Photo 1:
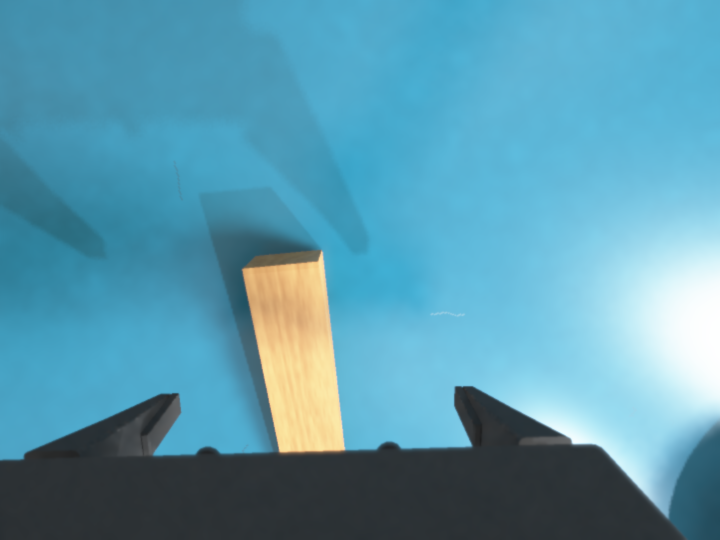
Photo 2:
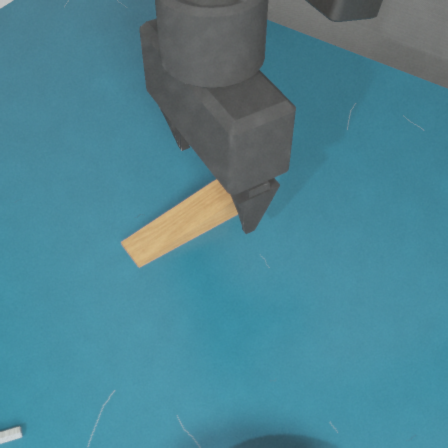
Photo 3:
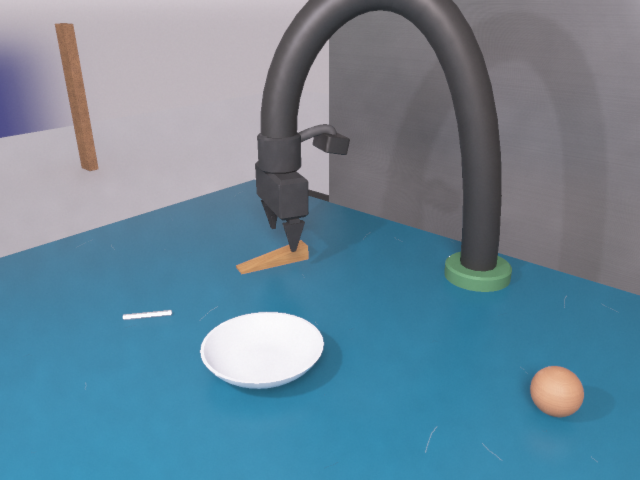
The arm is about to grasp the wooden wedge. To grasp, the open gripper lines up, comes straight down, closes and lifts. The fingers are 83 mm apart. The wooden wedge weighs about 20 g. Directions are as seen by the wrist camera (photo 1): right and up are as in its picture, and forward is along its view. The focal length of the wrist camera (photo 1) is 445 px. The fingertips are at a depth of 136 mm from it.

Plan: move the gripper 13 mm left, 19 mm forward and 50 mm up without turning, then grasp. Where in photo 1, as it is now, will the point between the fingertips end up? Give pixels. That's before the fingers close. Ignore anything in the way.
(286, 237)

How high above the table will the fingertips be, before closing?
9 mm

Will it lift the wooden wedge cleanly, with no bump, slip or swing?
No.
